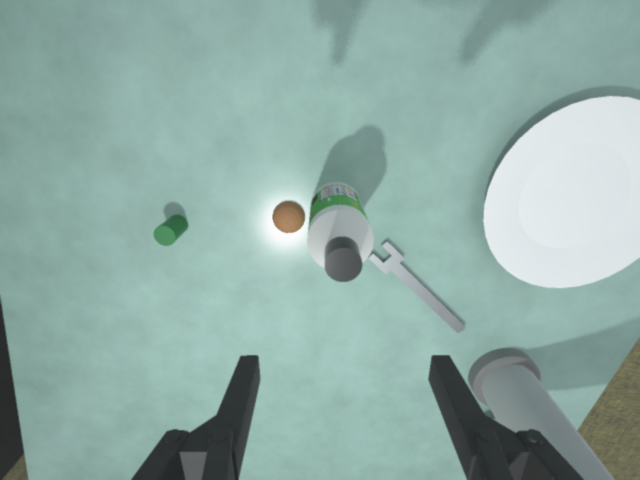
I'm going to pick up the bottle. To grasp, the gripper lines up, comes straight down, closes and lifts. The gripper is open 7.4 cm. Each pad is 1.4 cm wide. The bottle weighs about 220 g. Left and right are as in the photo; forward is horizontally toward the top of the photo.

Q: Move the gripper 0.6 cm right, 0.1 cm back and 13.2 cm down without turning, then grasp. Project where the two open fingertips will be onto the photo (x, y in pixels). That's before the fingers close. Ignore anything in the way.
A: [294, 249] and [388, 248]

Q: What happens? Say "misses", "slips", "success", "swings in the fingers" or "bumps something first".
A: success
